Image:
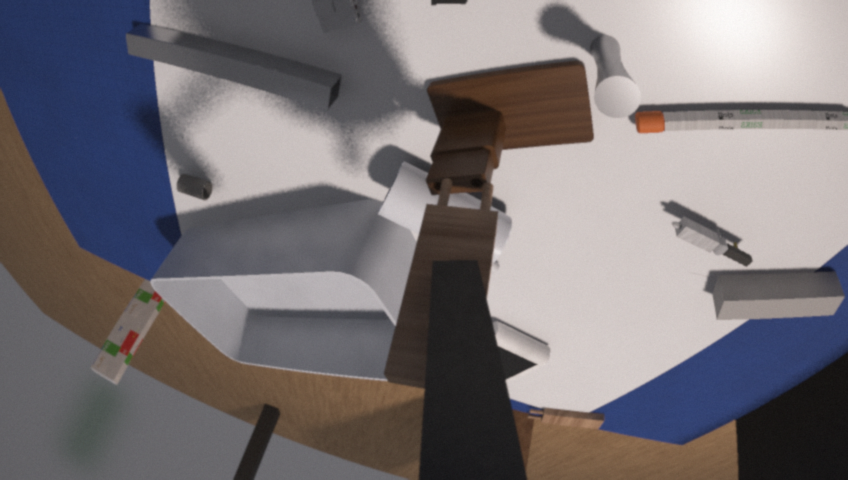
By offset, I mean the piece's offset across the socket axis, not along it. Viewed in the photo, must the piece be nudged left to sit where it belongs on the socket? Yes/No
Yes
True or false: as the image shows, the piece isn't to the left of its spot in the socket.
True
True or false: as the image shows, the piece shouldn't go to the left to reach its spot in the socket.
False
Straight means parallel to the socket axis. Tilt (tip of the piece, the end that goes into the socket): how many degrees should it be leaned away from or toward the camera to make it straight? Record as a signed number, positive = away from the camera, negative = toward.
7°
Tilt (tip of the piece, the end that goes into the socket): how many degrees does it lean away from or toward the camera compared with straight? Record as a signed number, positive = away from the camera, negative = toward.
-7°
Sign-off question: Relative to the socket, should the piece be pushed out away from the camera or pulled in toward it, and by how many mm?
Out away from the camera, 3.3 mm
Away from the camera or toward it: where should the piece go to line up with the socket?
Away from it
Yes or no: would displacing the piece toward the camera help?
No
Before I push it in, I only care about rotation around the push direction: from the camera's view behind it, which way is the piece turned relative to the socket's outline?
Clockwise
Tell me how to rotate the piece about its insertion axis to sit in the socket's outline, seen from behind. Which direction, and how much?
Counterclockwise, 16 degrees
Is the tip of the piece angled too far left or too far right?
Too far left
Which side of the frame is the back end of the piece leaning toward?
Right
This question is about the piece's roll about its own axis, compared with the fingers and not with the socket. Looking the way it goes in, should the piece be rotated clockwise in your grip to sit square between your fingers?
Yes
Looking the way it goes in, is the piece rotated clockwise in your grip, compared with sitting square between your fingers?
No
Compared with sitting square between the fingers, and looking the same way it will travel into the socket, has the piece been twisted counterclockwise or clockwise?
counterclockwise
